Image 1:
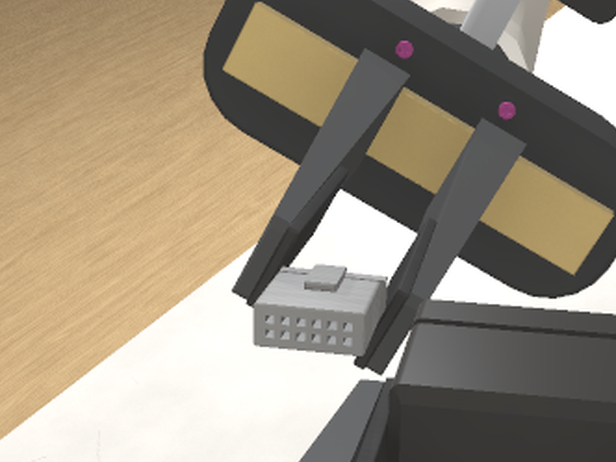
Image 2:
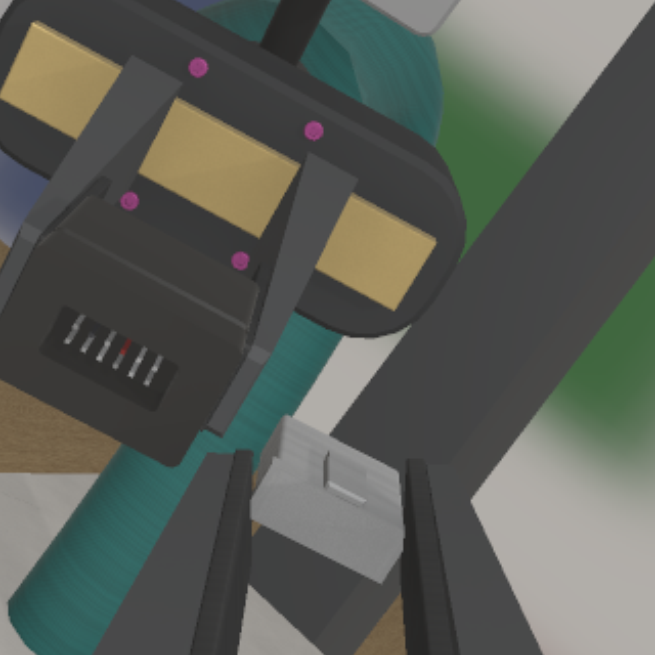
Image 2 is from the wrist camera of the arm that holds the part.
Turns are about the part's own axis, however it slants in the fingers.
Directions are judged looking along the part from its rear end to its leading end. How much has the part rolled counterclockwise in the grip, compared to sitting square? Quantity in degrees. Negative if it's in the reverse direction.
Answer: -26.4

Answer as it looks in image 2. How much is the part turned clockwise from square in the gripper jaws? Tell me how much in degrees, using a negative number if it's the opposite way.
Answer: 26.4

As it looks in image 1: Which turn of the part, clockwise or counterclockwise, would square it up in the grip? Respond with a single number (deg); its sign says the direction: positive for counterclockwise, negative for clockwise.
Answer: -26.4

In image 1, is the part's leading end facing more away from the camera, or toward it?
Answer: Toward
